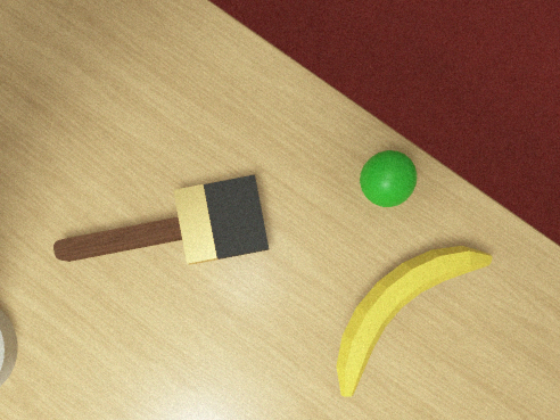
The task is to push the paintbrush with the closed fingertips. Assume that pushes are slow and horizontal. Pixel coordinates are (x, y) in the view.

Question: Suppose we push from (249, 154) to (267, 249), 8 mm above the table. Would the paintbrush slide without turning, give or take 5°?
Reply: No
